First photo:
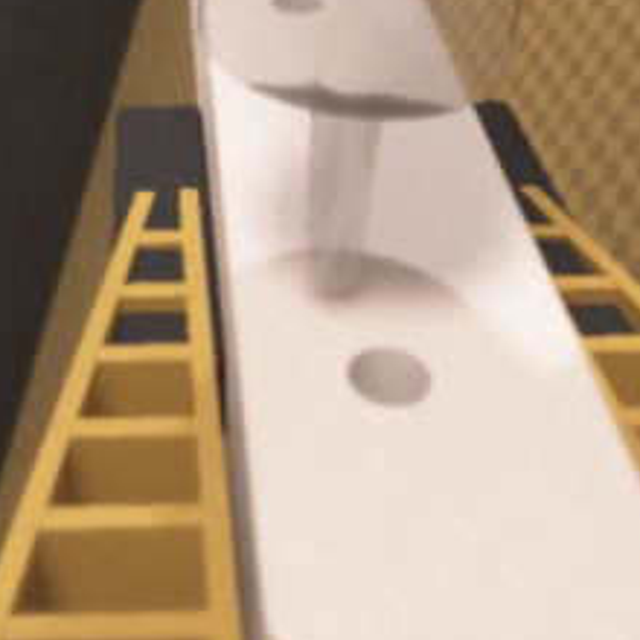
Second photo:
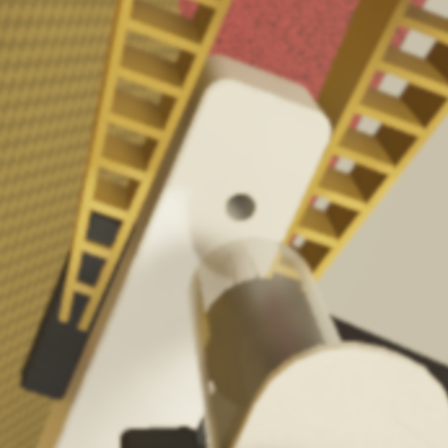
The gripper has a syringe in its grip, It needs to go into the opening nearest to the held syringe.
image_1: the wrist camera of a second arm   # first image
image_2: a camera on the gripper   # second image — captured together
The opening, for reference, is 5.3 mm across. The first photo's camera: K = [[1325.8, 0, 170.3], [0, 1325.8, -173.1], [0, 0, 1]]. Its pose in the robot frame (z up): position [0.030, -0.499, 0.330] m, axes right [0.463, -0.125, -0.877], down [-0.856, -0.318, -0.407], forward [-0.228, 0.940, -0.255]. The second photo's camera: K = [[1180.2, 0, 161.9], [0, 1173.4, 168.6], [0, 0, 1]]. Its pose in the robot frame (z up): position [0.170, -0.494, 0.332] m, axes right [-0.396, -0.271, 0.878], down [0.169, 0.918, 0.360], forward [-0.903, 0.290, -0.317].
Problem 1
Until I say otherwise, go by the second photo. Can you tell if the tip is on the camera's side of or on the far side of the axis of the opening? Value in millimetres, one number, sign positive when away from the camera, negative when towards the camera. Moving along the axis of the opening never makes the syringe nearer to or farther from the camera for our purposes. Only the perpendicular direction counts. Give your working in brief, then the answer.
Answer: The second photo: tip at (239, 255), opening at (240, 207)
The first photo: tip at (331, 273), opening at (389, 376)
Let g be the gap along the axis, d the offset away from the second photo's camera, and s the offset to the right in the second photo
s ≈ -2.7 mm
In the second photo it looks 7.6 mm out along the axis: 0.37 g + 0.93 d + 0.02 s = 7.6
In the first photo it looks 5.9 mm out along the axis: 0.76 g + 0.39 d - 0.52 s = 5.9
Solving: g = 2.1 mm, d = 7.4 mm
Answer: 7.4
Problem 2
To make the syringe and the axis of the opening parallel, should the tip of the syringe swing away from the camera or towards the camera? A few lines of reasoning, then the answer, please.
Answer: If it were straight, the syringe would be seen about 24° from end-on
It's seen about 21° from end-on
Its rear end leans 24 - 21 = 3° towards the camera, so its tip points away from the camera
Answer: towards
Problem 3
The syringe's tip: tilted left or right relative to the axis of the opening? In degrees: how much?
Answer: 1° right
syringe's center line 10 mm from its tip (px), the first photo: (343, 145)
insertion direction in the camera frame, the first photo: [0.00, 0.95, 0.32]
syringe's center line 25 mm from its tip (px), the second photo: (256, 314)
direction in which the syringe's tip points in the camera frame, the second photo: [-0.04, -0.28, 0.96]
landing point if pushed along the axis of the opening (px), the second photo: (238, 250)
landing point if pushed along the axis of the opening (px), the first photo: (330, 298)
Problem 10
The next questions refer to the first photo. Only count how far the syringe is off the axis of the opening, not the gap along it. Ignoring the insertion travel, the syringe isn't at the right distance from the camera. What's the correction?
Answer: Bring it closer to the camera.
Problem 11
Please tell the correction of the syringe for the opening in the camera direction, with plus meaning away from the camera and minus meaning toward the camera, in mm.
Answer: -6.7 mm
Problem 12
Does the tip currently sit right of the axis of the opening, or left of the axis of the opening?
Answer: left
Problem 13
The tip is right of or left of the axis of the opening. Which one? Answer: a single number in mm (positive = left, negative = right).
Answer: 4.1
